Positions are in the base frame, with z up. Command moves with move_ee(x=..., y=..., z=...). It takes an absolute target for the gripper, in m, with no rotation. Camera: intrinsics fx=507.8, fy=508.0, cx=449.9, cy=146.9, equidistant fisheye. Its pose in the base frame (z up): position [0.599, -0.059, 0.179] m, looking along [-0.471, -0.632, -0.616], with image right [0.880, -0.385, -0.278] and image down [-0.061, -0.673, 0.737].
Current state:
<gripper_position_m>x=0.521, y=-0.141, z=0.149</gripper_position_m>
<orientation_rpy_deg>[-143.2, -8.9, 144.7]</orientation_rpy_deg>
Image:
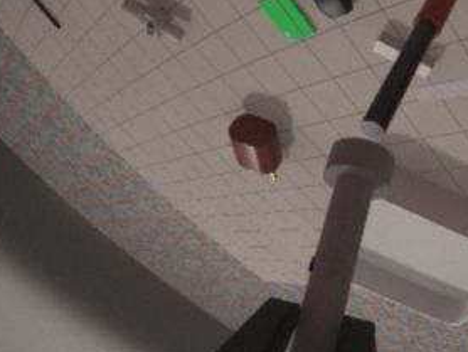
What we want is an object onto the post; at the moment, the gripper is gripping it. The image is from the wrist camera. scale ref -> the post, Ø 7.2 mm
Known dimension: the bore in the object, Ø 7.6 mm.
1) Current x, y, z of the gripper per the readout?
x=0.521, y=-0.141, z=0.149
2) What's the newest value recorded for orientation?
[-143.2, -8.9, 144.7]
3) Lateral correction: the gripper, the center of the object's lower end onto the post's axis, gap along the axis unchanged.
move_ee(x=0.520, y=-0.141, z=0.149)
